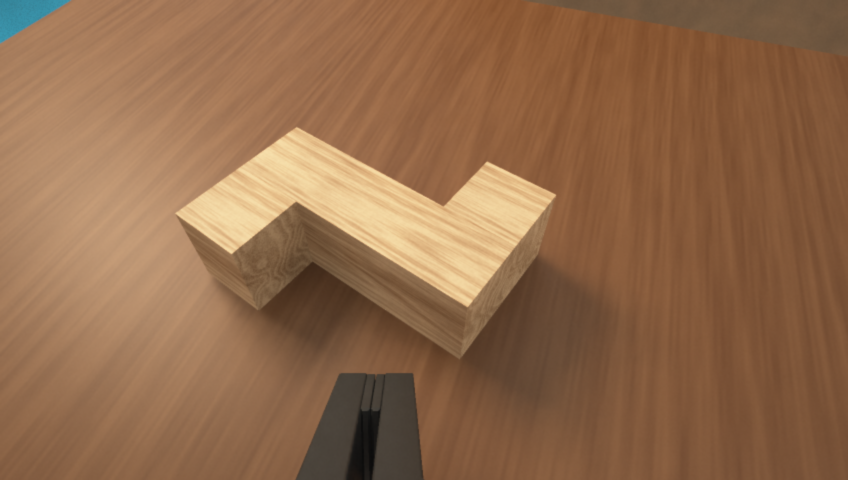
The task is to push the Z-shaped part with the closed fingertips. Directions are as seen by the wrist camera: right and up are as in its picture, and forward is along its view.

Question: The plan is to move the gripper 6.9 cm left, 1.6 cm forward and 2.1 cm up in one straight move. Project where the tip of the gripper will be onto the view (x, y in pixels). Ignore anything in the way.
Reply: (138, 313)

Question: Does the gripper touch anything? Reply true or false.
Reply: false
